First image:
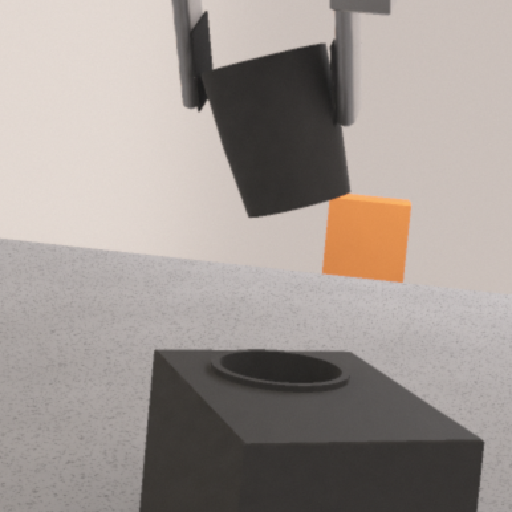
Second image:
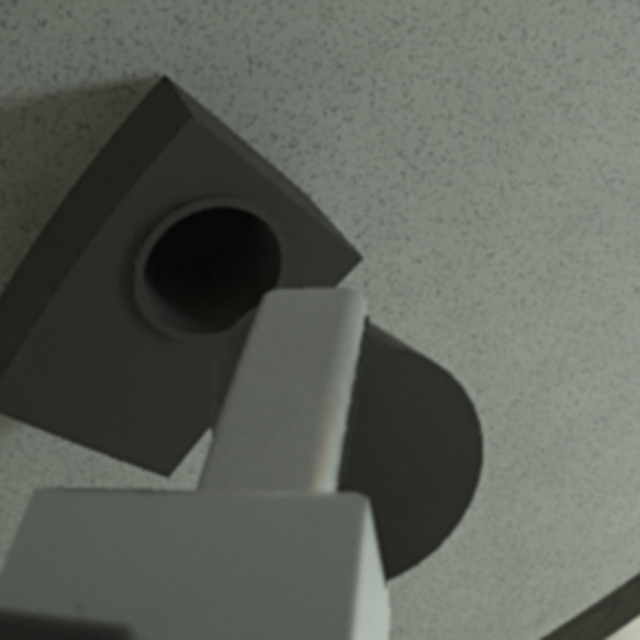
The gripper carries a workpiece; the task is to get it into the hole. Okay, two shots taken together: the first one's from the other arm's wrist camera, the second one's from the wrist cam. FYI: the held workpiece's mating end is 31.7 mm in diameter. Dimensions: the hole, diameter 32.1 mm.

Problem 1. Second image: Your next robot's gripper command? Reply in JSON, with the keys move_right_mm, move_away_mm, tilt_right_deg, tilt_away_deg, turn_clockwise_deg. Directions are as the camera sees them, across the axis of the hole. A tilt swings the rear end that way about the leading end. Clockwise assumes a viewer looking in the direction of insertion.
{"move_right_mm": -4.5, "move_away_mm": -0.3, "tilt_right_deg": 0, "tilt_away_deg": 20, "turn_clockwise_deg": 0}
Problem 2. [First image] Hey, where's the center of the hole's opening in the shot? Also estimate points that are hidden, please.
[280, 366]
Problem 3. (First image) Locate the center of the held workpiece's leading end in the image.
[299, 204]
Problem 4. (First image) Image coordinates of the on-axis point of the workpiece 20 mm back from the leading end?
[280, 129]
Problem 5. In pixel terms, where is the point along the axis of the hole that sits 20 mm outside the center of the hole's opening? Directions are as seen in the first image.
[288, 290]
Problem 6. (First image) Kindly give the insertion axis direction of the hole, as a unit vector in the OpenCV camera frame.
[-0.10, 0.99, 0.08]
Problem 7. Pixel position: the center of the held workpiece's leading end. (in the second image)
[291, 374]
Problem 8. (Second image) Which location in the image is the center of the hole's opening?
[213, 273]
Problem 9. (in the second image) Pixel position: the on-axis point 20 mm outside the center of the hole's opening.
[235, 319]
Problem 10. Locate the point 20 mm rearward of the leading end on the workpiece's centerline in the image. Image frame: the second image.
[319, 419]
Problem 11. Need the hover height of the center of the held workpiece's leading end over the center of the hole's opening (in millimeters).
42
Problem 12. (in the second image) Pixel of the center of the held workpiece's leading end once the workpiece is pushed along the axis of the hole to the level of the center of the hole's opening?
[232, 265]
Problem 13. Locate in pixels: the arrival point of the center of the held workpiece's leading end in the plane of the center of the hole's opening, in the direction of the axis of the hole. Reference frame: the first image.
[283, 362]
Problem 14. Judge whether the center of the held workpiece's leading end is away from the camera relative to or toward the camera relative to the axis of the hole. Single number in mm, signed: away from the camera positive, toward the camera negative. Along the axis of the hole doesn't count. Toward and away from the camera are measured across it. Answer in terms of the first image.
5
